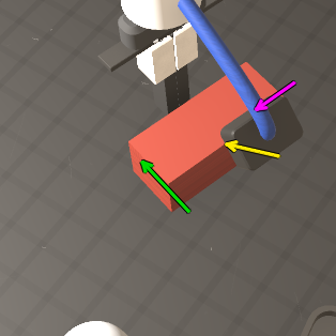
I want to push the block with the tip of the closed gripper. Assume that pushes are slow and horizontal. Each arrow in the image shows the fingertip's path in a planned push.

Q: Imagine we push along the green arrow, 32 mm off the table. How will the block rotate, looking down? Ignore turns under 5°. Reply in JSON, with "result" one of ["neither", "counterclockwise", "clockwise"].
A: {"result": "clockwise"}
